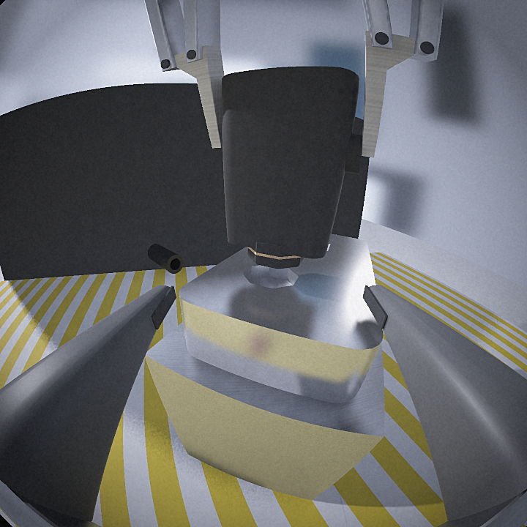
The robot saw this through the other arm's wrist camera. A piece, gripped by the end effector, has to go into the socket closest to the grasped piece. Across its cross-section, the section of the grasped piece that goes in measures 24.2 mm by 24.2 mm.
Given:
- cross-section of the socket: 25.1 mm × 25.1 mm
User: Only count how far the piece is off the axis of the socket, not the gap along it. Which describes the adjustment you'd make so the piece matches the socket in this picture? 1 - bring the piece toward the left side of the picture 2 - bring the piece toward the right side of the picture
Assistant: 1
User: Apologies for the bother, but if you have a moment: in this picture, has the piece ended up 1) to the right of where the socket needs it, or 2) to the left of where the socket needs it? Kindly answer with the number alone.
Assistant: 1
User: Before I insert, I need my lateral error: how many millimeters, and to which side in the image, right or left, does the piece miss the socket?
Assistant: 1.8 mm, right
